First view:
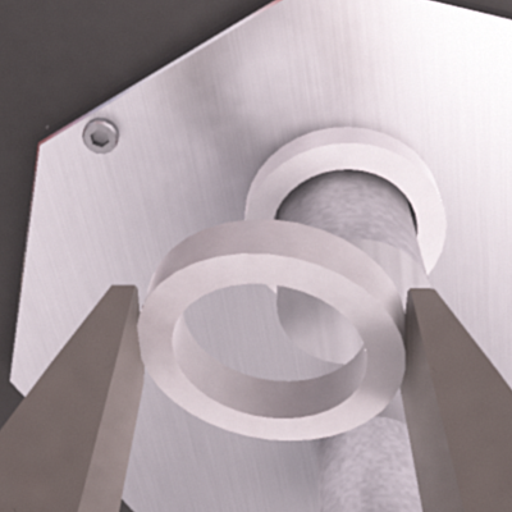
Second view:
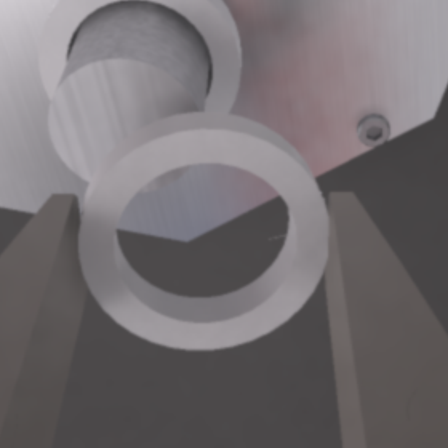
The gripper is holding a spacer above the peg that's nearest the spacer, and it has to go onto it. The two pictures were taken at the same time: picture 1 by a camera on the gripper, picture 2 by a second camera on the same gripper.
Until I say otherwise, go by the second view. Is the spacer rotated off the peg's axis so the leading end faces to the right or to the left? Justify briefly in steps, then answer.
Leading end at [203, 224]
10 mm back along its center line: [208, 258]
If it were straight, that would be at [200, 267]
The difference has a component of 6.1 px to the right
At about 7.3 px/mm, that's 6.1 / 7.3 = 0.8 mm
Its rear end leans asin(0.8 / 10) = 5° that way, so its leading end points to the left
Answer: Left
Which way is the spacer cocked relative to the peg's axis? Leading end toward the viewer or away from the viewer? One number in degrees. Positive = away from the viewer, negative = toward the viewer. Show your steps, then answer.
Leading end at [203, 224]
10 mm back along its center line: [208, 258]
If it were straight, that would be at [200, 267]
The difference has a component of 9.4 px toward the viewer
At about 5.71 px/mm, that's 9.4 / 5.71 = 1.6 mm
Its rear end leans asin(1.6 / 10) = 9° that way, so its leading end points away from the viewer
Answer: +9
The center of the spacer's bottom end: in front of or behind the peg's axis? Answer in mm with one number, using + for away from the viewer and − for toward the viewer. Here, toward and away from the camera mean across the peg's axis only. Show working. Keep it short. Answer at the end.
The second view: leading end at [203, 224], peg at [125, 129]
The first view: leading end at [274, 318], peg at [353, 304]
Let g be the gap along the axis, d the offset away from the second view's camera, and s the offset to the right in the second view
s ≈ 13.6 mm
In the second view it looks 10.7 mm out along the axis: 0.51 g + 0.85 d - 0.09 s = 10.7
In the first view it looks 0.6 mm out along the axis: 0.59 g - 0.75 d - 0.28 s = 0.6
Solving: g = 14.4 mm, d = 5.4 mm
Answer: +5.4
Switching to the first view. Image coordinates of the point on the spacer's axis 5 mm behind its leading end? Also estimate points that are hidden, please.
[269, 345]
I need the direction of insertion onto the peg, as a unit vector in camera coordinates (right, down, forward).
[0.06, -0.50, 0.87]
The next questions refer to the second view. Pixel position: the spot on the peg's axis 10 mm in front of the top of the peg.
[117, 164]
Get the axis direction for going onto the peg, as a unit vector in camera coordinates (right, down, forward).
[0.00, -0.59, 0.81]
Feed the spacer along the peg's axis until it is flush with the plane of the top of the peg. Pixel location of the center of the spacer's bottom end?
[207, 171]
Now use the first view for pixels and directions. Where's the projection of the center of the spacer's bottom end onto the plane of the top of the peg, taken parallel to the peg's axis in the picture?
[274, 261]
